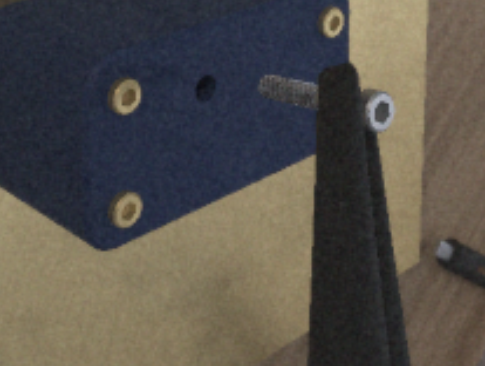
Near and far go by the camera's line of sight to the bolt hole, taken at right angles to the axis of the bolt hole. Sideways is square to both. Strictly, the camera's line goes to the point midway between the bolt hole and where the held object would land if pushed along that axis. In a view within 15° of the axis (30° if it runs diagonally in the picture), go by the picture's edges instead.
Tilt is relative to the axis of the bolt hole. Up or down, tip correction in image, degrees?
Up 6°
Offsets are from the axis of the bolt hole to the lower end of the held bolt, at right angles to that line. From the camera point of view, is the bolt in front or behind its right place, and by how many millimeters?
Behind, 1 mm
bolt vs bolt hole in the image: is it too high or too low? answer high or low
high
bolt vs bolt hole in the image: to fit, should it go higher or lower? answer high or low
low
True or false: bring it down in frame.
True
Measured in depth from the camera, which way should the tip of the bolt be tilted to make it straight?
Toward the camera
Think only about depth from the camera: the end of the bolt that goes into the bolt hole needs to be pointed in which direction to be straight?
Toward the camera
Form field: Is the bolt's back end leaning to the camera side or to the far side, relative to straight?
The back end leans 9° to the camera side.
